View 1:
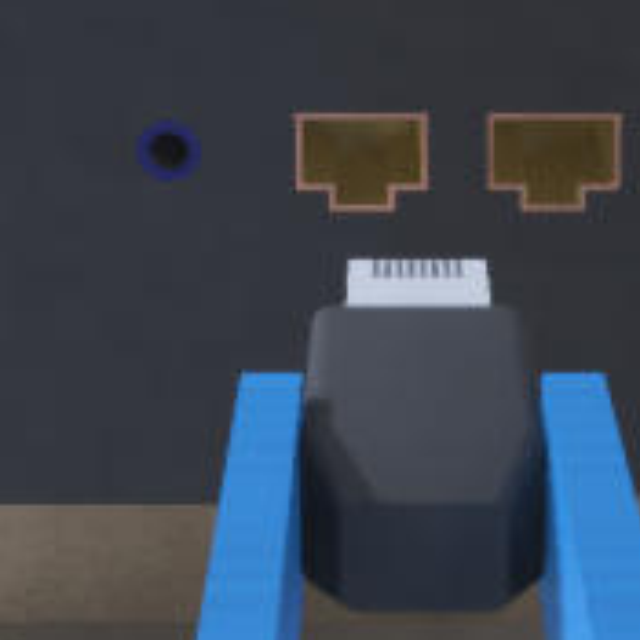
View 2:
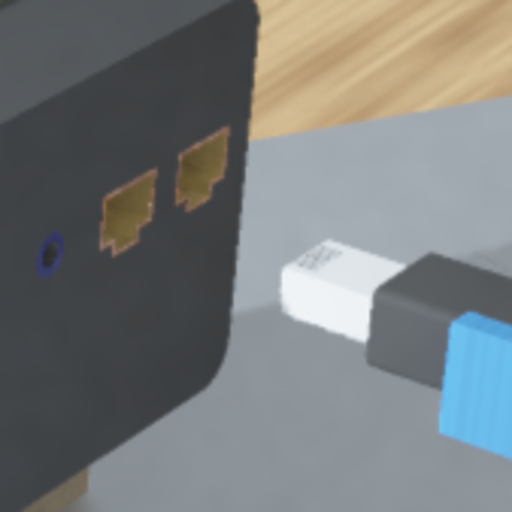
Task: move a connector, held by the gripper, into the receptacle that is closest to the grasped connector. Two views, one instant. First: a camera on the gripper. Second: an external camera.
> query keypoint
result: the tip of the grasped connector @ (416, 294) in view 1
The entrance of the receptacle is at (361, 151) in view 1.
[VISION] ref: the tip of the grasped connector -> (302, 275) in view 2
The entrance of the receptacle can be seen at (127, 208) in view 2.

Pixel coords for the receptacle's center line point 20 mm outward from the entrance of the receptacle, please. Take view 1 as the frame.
(358, 229)
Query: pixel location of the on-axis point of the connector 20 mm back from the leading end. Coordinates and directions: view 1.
(420, 405)
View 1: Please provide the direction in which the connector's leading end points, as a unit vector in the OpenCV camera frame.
[0.00, -0.21, 0.98]
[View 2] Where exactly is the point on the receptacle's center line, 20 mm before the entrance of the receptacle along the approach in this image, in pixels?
(250, 251)
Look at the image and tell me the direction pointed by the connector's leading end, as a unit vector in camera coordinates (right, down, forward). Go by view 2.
[-0.80, -0.30, 0.52]
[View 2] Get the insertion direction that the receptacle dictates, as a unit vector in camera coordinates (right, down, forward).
[-0.80, -0.30, 0.51]
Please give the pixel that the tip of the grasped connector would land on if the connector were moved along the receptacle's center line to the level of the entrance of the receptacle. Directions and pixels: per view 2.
(145, 220)
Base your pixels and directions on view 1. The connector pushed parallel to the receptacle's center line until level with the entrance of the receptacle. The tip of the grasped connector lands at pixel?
(412, 186)
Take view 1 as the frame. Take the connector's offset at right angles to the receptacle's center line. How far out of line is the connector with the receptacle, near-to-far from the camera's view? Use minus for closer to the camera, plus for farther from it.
+3.7 mm
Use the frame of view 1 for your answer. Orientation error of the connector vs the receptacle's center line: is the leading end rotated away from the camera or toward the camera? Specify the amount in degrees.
0.6° away
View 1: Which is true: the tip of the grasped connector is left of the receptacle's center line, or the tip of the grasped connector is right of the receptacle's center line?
right
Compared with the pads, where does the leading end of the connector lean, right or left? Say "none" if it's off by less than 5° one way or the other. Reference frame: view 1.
none
